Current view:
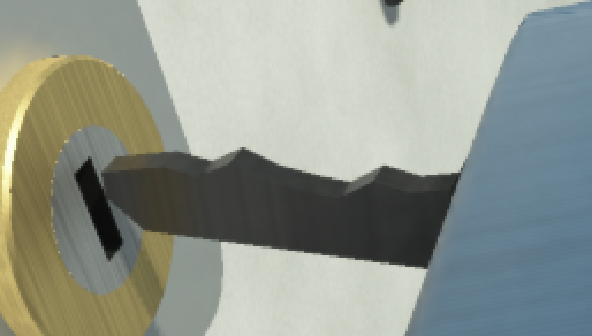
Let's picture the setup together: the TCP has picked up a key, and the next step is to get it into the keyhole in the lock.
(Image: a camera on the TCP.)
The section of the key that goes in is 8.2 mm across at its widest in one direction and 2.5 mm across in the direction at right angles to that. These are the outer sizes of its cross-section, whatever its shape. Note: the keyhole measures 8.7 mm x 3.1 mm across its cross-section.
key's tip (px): (111, 177)
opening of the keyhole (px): (98, 209)
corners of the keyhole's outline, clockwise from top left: (89, 155), (123, 243), (108, 263), (73, 174)
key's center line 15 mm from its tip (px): (276, 198)
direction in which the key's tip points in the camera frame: [-0.95, -0.12, 0.30]
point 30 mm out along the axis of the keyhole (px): (433, 192)
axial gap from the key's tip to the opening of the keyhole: 1.7 mm
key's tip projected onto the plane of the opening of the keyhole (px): (93, 178)
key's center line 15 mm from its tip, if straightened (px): (274, 167)

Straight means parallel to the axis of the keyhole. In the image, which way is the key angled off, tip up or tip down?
Tip up

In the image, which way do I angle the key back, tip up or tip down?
Tip down

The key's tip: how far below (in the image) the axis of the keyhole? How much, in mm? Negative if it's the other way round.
-2.6

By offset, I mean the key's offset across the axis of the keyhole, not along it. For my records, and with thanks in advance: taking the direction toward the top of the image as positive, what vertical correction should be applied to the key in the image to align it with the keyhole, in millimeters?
-2.6 mm

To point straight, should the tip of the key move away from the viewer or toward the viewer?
away

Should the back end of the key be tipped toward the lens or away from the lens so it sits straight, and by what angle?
Toward the lens, 1.5°

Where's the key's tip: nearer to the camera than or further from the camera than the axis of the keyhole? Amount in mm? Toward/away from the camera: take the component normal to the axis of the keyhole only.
0.6 mm nearer
